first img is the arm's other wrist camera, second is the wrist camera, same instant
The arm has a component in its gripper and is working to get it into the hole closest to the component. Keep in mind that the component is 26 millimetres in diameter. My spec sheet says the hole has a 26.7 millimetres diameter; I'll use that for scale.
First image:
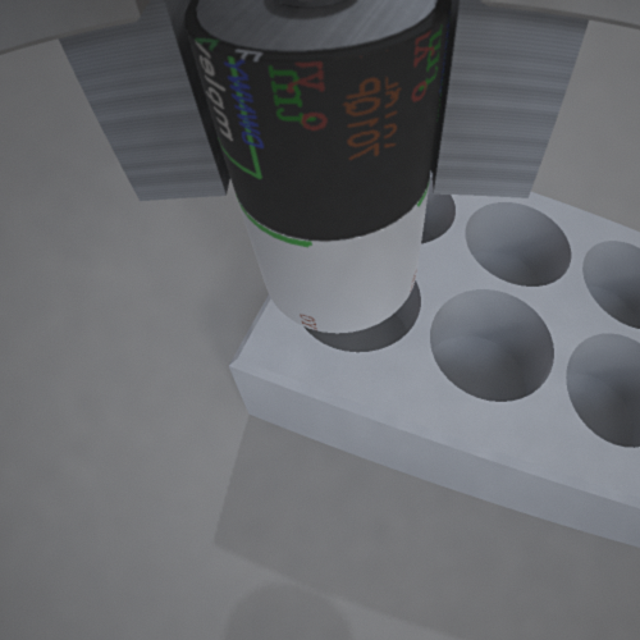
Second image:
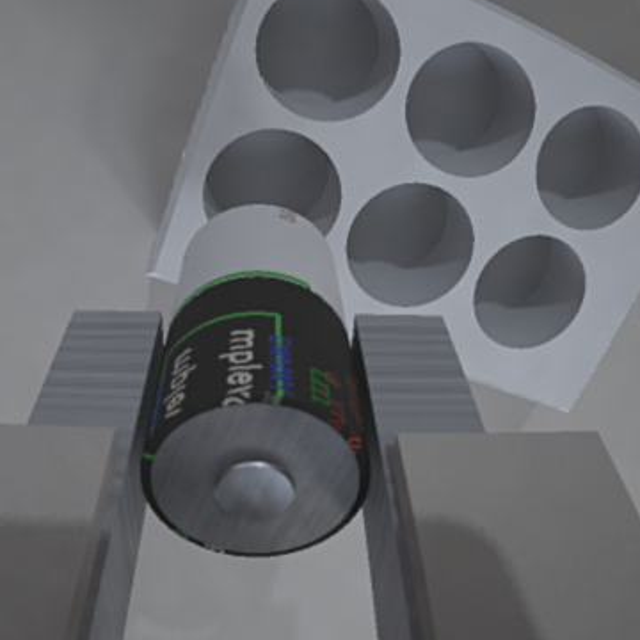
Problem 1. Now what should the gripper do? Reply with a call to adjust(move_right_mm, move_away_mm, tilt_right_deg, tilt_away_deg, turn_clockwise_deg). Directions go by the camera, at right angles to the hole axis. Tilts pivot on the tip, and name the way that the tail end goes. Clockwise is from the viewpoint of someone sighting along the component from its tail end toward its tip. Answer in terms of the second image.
adjust(4.5, -7.2, 3, -5, 0)
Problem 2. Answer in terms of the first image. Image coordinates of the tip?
[340, 265]
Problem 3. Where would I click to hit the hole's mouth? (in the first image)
[357, 296]
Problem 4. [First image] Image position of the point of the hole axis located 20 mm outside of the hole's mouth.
[360, 232]
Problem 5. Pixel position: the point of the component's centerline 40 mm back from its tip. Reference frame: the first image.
[322, 67]
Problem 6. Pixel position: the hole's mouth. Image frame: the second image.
[272, 196]
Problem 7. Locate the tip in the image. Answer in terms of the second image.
[258, 274]
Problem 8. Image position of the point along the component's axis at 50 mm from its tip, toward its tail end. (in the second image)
[255, 485]
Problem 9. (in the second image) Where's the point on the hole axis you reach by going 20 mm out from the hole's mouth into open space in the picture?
[279, 231]
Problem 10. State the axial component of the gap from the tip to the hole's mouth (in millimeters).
20 mm
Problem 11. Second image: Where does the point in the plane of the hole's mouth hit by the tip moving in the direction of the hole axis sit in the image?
[254, 235]
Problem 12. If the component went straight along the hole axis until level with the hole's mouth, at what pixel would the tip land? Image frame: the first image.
[340, 327]
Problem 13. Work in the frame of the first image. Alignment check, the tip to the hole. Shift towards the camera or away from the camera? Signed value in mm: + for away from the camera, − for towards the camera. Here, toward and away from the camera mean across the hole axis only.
8
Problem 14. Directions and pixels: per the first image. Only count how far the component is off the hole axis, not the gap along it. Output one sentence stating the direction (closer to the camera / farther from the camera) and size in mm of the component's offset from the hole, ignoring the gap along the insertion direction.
The component is 8 mm closer to the camera.
